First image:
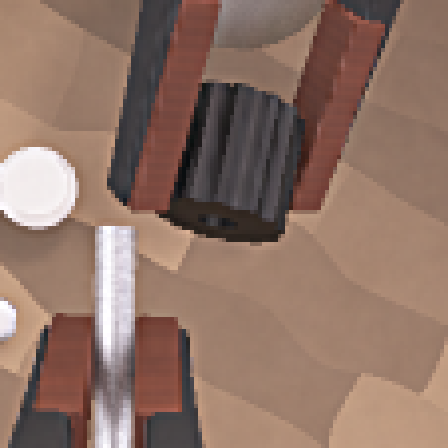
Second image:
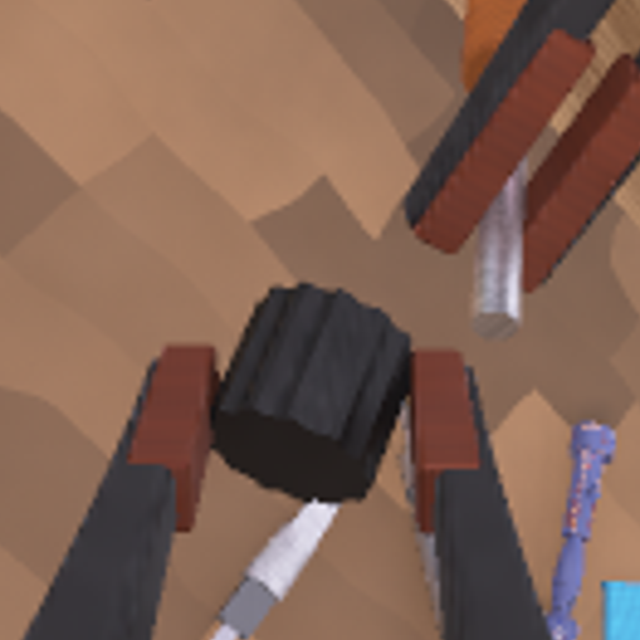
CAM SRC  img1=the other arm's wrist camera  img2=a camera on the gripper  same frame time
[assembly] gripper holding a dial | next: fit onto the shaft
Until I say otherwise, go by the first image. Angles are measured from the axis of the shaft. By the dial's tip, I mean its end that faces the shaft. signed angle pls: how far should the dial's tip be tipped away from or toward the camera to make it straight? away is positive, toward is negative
+9°
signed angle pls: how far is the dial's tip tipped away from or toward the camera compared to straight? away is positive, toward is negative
-9°
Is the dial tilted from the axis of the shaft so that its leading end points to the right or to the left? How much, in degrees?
left, 10°
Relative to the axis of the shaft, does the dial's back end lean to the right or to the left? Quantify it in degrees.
right, 10°
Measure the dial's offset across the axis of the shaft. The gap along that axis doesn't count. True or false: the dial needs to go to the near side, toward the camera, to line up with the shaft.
True
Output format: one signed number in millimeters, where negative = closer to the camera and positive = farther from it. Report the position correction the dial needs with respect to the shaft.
-11.8
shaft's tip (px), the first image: (115, 229)
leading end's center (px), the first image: (217, 222)
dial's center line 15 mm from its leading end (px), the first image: (236, 130)
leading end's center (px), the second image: (337, 337)
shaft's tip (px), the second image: (494, 325)
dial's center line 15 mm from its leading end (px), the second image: (296, 437)
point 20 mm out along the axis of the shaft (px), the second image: (487, 464)
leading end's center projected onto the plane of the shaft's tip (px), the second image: (339, 320)
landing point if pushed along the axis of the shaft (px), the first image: (217, 239)
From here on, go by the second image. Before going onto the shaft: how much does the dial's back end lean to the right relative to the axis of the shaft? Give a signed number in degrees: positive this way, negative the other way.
-14
